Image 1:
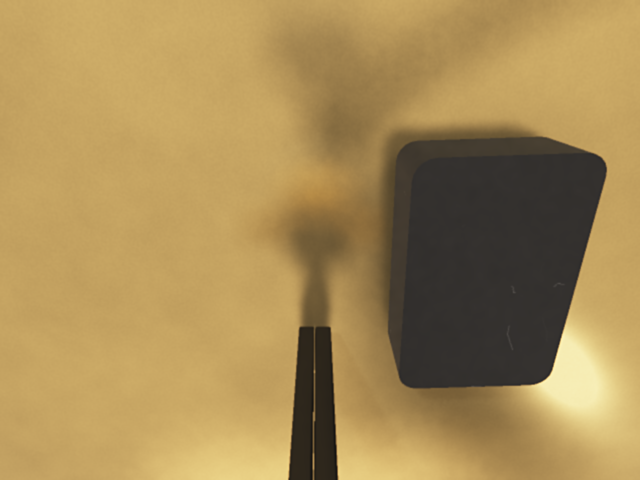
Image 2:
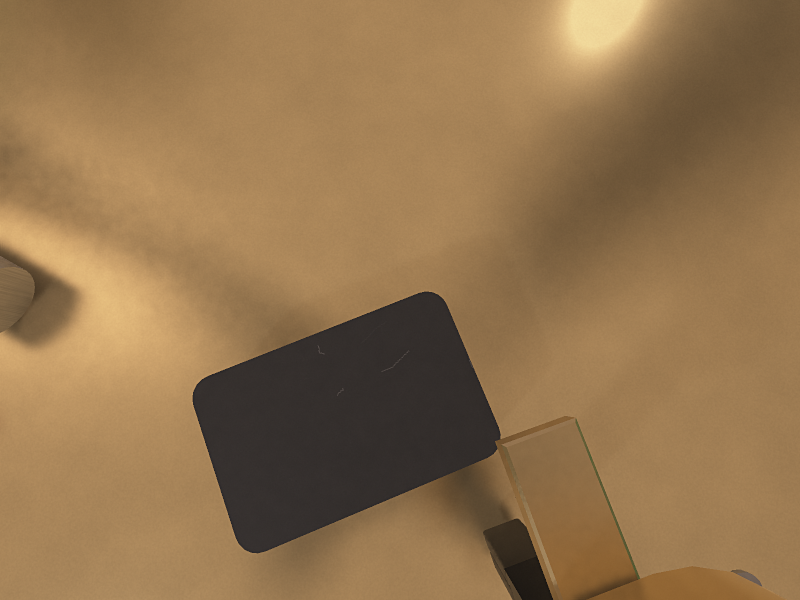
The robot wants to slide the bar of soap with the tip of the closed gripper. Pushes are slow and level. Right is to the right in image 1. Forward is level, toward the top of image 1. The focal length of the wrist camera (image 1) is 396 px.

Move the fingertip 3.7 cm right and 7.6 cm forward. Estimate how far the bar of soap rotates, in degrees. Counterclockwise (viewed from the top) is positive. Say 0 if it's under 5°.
-14
